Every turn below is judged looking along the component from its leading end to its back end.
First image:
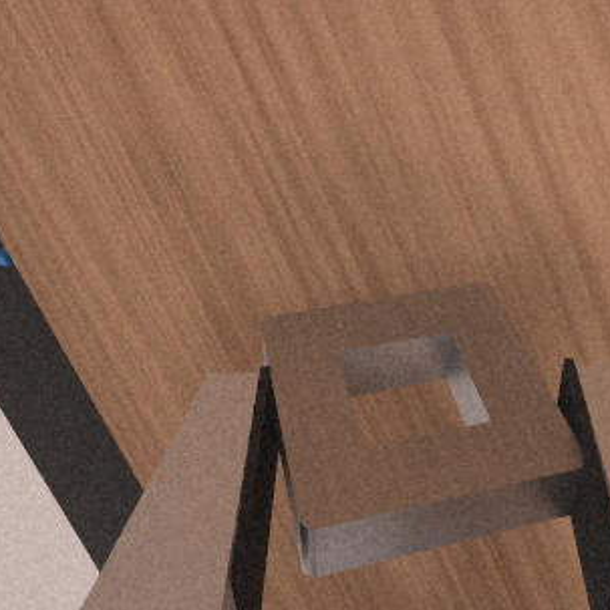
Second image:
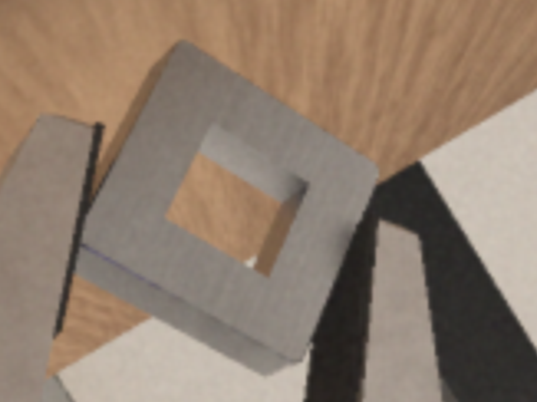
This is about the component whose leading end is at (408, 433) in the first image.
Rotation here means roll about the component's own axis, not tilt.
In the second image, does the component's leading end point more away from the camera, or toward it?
Toward
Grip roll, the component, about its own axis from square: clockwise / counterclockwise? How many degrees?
Clockwise, 14.0 degrees
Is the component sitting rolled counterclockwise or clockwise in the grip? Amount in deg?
Clockwise, 14.0 degrees
